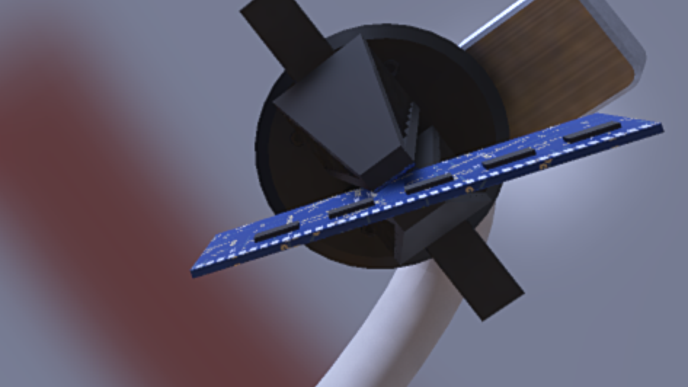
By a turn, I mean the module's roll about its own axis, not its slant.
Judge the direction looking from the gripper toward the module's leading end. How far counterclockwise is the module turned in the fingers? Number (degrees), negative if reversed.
19
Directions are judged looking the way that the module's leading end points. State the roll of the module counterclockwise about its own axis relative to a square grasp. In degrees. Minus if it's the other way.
19
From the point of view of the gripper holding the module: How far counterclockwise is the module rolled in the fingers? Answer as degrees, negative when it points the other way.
19
